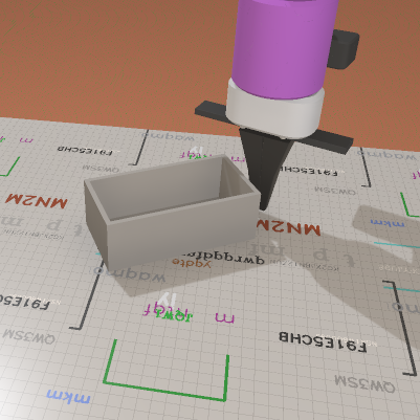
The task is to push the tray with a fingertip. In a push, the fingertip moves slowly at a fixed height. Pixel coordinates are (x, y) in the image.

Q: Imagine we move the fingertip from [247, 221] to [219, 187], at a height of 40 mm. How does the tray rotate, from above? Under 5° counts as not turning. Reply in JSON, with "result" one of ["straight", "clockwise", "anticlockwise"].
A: {"result": "anticlockwise"}
